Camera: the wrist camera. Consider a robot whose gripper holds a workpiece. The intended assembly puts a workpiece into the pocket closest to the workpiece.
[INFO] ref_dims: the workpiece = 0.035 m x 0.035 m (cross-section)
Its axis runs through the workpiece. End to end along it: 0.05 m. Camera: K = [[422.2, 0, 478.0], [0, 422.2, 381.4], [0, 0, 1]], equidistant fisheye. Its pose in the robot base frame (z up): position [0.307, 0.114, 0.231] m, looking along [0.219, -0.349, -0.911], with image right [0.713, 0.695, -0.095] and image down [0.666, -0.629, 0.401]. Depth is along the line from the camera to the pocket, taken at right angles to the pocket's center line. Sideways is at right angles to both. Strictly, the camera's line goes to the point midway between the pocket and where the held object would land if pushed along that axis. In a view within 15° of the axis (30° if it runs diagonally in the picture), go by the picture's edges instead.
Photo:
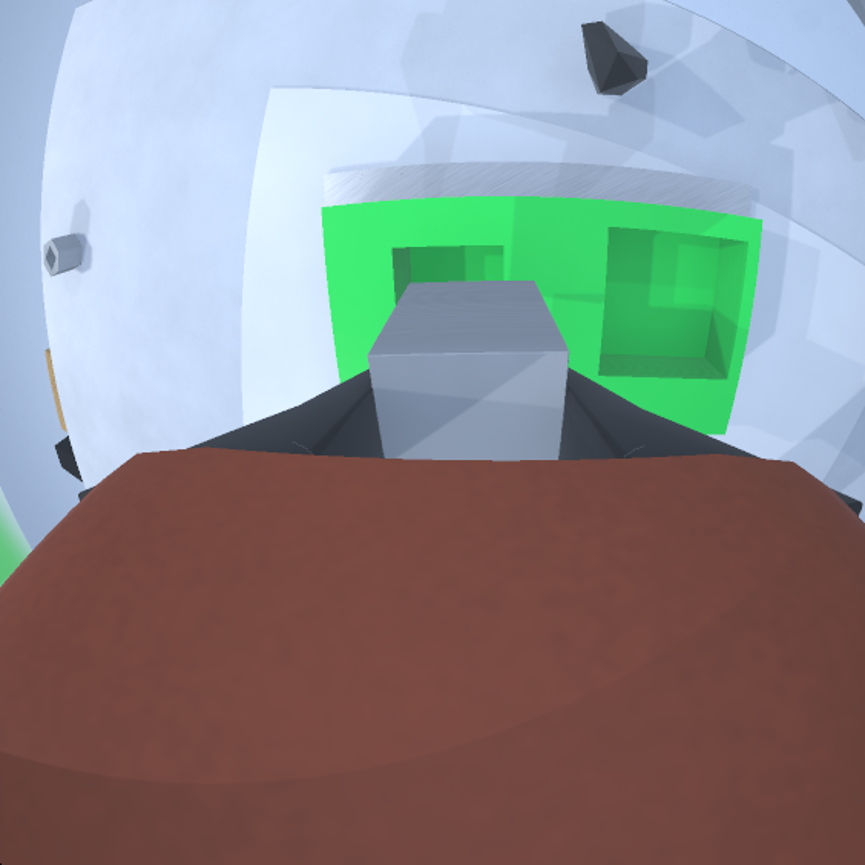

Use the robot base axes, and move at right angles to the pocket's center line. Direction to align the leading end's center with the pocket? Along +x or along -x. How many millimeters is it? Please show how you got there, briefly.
Move right ≈ -12.9 mm, along [0.96, 0.28, 0.00]
Move to the far side ≈ 1.1 mm, along [0.28, -0.96, 0.00]
x: -12.9 × 0.96 + 1.1 × 0.28 = -12.1 mm
=> -x, 12.1 mm

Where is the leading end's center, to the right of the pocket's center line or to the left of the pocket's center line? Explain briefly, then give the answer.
Leading end at [473, 338], pocket at [448, 300]
Gap along the axis ≈ 27.7 mm
Pushed straight in, it lands at [481, 315]
Its miss has a component of 36.2 px right
Scale that way ≈ 2.81 px/mm
Offset = 36.2 / 2.81 = 12.9 mm
=> right

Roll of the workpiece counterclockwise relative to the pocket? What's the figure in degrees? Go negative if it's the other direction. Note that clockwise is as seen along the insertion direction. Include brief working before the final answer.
Across its leading end, its midline runs from [414, 340] to [532, 338]
Matched to the pocket, that would run from [414, 340] to [532, 338]
So it's rolled about 0°
=> 0

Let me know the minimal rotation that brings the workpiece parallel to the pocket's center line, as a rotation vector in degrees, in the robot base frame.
[1, -7, 0]

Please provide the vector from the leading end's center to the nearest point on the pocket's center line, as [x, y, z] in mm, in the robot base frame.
[-12.0, -4.7, 0.0]

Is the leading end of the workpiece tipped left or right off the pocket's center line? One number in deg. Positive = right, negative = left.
-7

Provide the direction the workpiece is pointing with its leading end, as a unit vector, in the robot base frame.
[-0.12, -0.02, -0.99]

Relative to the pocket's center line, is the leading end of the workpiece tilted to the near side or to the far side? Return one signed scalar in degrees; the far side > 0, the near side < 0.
-1
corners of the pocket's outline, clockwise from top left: [391, 247], [503, 245], [503, 353], [399, 351]
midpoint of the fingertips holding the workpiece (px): [471, 386]
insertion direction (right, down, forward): [0.10, -0.40, 0.91]
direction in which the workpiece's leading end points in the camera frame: [0.00, -0.47, 0.88]
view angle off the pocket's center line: 16°
